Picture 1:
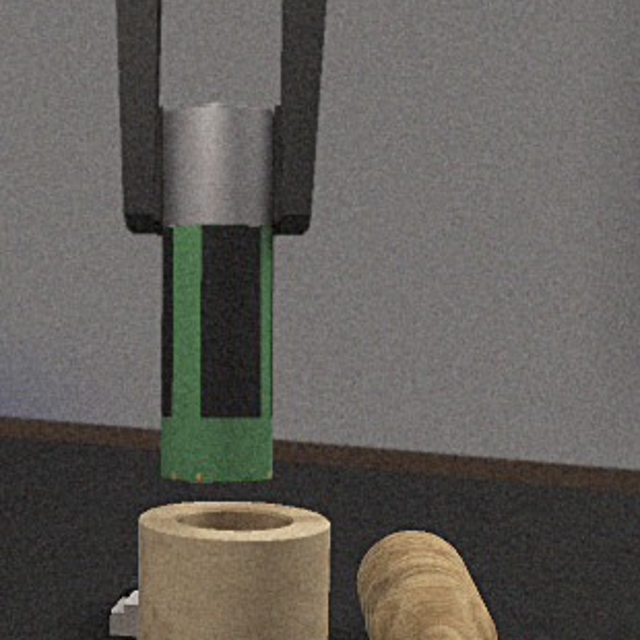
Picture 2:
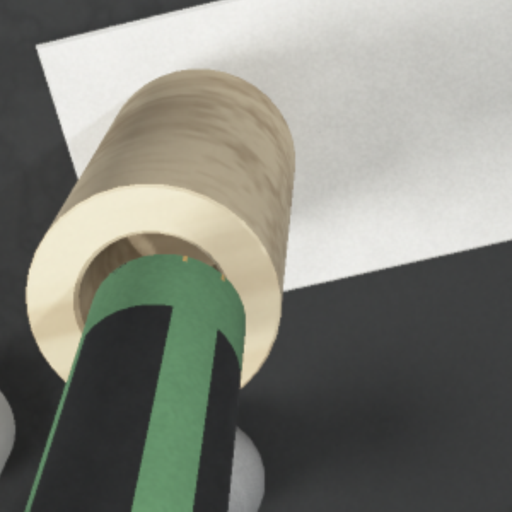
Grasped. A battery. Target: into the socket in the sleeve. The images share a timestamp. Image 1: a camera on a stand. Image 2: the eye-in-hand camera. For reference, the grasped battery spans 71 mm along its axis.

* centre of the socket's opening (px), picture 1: [234, 518]
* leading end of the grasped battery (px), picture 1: [216, 478]
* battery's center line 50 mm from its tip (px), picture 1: [217, 216]
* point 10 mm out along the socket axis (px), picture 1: [234, 467]
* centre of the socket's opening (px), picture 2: [153, 304]
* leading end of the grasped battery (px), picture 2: [168, 320]
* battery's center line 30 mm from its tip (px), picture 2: [135, 478]
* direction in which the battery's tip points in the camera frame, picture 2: [-0.01, -0.34, 0.94]
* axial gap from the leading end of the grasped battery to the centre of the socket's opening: 8 mm
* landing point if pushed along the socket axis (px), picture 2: [176, 292]
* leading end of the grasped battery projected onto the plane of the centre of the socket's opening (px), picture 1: [215, 520]
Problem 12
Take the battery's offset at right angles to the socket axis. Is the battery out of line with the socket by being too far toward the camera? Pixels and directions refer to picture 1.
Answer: Yes
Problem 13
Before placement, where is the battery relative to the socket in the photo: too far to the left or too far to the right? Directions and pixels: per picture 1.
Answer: It's too far to the left.
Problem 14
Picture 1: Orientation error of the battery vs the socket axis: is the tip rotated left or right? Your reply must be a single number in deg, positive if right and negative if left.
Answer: 1
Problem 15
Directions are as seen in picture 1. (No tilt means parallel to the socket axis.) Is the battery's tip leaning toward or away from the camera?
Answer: It's leaning toward the camera.
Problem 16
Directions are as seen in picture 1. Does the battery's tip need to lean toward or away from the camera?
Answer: It needs to lean away from the camera.
